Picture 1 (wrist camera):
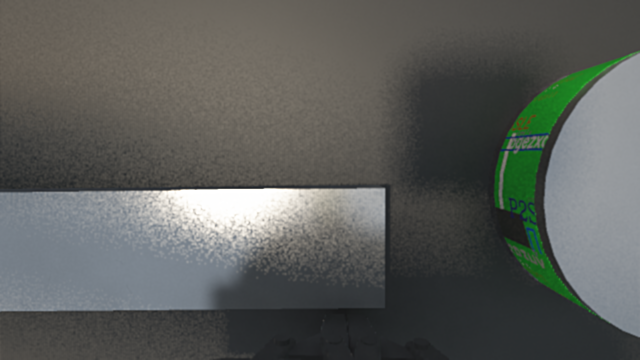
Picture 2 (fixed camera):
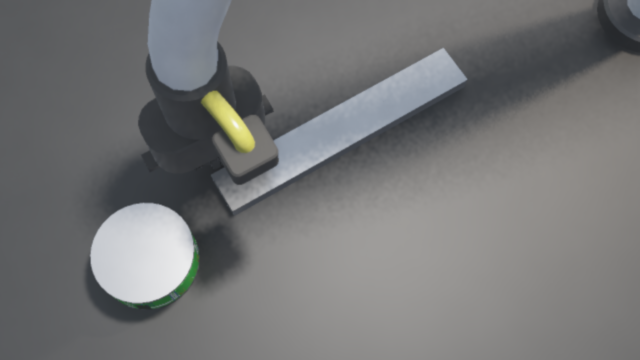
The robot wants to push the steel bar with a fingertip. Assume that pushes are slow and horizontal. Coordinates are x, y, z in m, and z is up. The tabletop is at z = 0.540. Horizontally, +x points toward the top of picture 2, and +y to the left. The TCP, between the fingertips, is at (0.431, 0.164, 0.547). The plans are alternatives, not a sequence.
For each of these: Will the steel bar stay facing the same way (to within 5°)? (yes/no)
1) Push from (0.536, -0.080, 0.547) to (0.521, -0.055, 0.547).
yes
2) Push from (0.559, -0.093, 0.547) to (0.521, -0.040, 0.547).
yes
